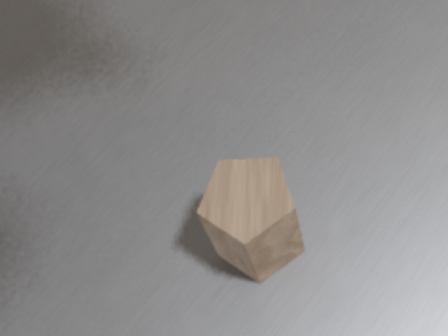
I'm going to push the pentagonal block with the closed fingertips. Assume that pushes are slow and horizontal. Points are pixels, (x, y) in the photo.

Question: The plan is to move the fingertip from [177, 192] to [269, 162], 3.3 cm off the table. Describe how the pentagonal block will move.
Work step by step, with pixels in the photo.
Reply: In the photo, it goes mostly right.
The center of mass is at [255, 219]. Projected to the push's height, it's at [251, 207].
The push's line passes above the center of mass.
Pushing right, above the center of mass, turns it clockwise.
Answer: It slides, and turns clockwise by about 45° (seen from above).
